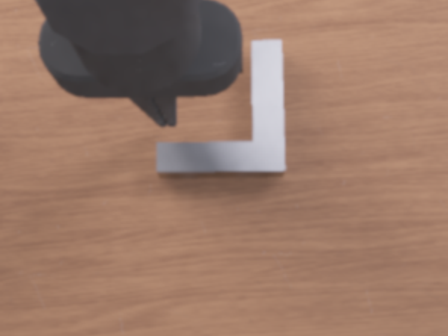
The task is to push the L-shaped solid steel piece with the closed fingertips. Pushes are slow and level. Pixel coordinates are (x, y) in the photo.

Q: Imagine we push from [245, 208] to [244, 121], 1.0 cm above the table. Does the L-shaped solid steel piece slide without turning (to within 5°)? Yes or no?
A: Yes
